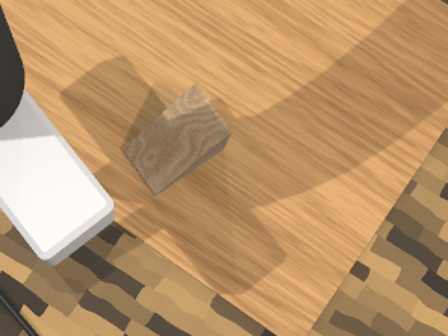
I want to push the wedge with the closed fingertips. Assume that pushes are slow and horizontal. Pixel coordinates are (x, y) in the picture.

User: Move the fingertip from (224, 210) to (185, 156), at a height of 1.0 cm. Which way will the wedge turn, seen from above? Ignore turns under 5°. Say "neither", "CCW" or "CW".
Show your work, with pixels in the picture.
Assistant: In the picture, it goes mostly up.
The center of mass is at (184, 137).
The push's line passes left of the center of mass.
Pushing up, left of the center of mass, turns it clockwise.
Answer: CW
